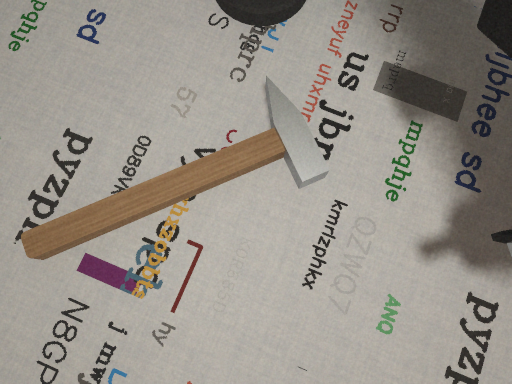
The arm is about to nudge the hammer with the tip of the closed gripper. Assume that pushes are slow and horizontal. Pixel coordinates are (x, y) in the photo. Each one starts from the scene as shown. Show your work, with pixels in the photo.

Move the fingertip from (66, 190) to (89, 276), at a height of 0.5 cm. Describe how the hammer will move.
Center of mass: (276, 146)
Looking along the push, its line passes 16.8 cm right of the center of mass.
Pushing on the right turns it counterclockwise.
Answer: It slides, and turns counterclockwise by about 15° (seen from above).

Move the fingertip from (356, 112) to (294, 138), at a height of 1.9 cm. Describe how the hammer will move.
Center of mass: (276, 146)
Looking along the push, its line passes 0.2 cm left of the center of mass.
That leaves almost no lever to turn it.
Answer: It slides along with almost no turn.

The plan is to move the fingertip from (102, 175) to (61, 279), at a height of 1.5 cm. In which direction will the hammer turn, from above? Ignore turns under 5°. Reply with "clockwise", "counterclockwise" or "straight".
Center of mass: (276, 146)
Looking along the push, its line passes 12.2 cm right of the center of mass.
Pushing on the right turns it counterclockwise.
Answer: counterclockwise

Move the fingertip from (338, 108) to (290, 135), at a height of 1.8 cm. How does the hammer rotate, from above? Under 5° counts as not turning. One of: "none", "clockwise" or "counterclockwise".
Center of mass: (276, 146)
The line of the push goes through the center of mass.
That leaves almost no lever to turn it.
Answer: none

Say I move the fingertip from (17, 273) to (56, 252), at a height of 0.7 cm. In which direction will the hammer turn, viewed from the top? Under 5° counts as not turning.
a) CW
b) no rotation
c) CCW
Center of mass: (276, 146)
Looking along the push, its line passes 1.1 cm left of the center of mass.
The fingertip meets that side 39° from head-on, so it slides along it, and the force ends up near the center of mass.
Answer: b
